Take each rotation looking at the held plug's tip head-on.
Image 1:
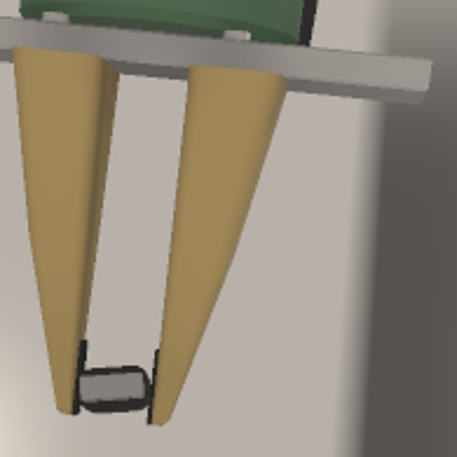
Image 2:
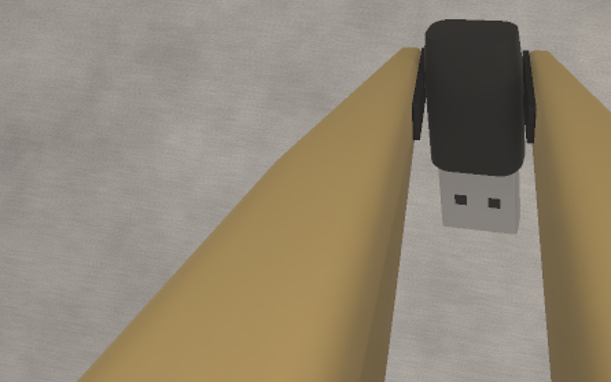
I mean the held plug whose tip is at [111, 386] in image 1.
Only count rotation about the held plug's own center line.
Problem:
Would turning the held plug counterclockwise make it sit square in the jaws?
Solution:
No
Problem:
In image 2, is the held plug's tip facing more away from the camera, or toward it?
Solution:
Away
